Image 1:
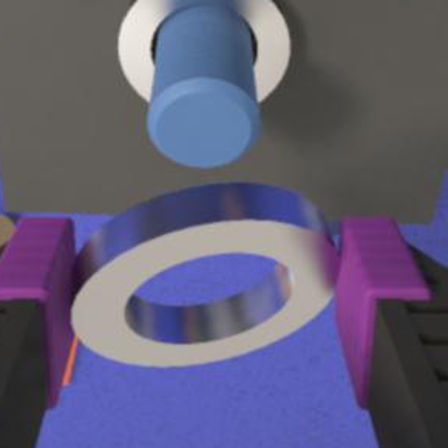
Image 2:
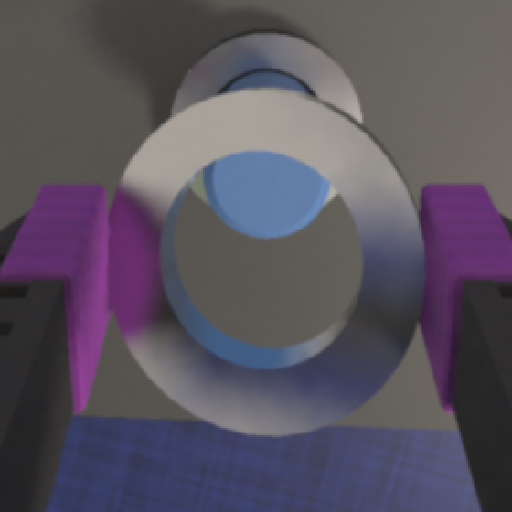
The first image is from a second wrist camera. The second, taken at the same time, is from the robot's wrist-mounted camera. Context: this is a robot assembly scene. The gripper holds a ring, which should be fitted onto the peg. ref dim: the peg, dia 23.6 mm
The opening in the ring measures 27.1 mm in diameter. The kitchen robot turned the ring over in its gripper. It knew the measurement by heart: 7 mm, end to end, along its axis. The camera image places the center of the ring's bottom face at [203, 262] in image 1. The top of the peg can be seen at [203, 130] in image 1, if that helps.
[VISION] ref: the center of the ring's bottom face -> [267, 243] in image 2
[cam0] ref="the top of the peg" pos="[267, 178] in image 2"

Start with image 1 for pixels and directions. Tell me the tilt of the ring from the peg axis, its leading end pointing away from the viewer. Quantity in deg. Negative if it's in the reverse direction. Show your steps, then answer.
Leading end at [203, 262]
10 mm back along its center line: [214, 323]
If it were straight, that would be at [203, 318]
The difference has a component of 7.1 px away from the viewer
At about 4.27 px/mm, that's 7.1 / 4.27 = 1.7 mm
Its tail end leans asin(1.7 / 10) = 10° that way, so its leading end points toward the viewer
Answer: -10
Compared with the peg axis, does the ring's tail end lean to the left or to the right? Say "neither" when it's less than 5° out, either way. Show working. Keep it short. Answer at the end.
Leading end at [203, 262]
10 mm back along its center line: [214, 323]
If it were straight, that would be at [203, 318]
The difference has a component of 11.5 px to the right
At about 6.61 px/mm, that's 11.5 / 6.61 = 1.7 mm
Its tail end leans asin(1.7 / 10) = 10° that way, so its leading end points to the left
Answer: right
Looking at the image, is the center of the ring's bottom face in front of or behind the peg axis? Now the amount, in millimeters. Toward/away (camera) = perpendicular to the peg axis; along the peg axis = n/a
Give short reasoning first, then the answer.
Image 1: leading end at [203, 262], peg at [203, 130]
Image 2: leading end at [267, 243], peg at [267, 178]
Let g be the gap along the axis, d the offset away from image 1's camera, and s the offset to the right in image 1
s ≈ 0.1 mm
In image 1 it looks 21.3 mm out along the axis: 0.64 g + 0.77 d = 21.3
In image 2 it looks 8.6 mm out along the axis: 0.34 g - 0.94 d - 0.02 s = 8.6
Solving: g = 30.9 mm, d = 2.0 mm
Answer: behind, 2.0 mm
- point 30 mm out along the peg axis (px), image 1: [202, 249]
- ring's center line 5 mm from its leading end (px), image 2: [261, 253]
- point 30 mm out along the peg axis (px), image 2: [268, 254]
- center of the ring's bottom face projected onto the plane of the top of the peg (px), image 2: [266, 167]
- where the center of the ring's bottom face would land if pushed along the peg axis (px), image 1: [204, 138]
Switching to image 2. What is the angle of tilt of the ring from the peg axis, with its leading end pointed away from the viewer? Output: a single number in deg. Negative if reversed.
10
